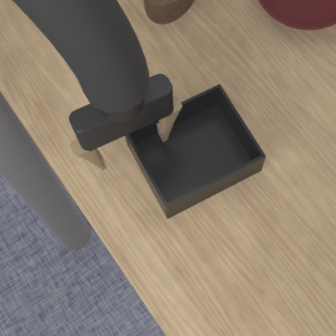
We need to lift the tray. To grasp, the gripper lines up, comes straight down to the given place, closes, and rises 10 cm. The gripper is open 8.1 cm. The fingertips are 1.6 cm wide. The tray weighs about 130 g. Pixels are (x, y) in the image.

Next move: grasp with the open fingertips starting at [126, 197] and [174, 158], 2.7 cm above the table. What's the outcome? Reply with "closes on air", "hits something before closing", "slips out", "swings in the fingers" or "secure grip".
secure grip
